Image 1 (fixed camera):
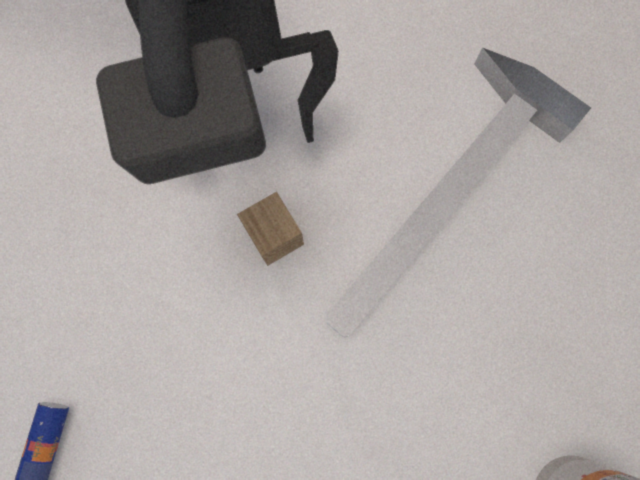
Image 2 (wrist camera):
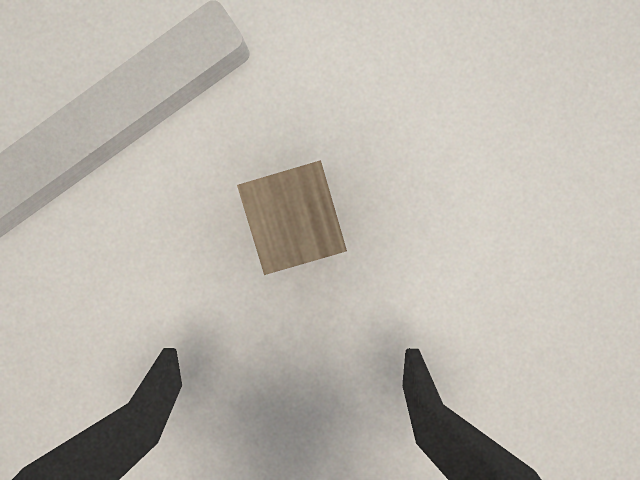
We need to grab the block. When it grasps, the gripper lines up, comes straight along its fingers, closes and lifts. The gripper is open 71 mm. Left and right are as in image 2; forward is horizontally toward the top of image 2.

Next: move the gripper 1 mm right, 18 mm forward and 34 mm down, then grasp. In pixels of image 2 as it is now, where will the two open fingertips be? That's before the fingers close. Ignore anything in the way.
(209, 291) and (390, 291)

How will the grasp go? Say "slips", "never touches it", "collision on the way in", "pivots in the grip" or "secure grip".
never touches it
